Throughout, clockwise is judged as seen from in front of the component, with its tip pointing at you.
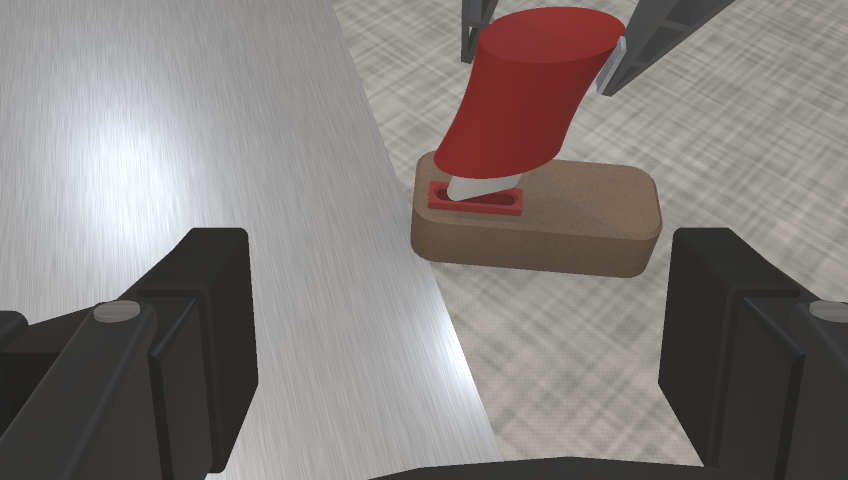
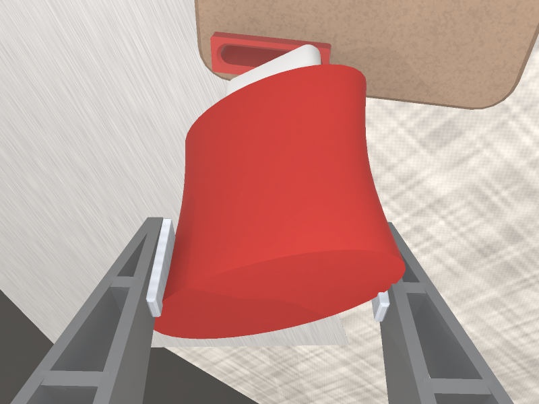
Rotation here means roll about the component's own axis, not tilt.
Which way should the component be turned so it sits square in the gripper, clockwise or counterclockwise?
Counterclockwise

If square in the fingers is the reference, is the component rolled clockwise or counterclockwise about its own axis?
Clockwise
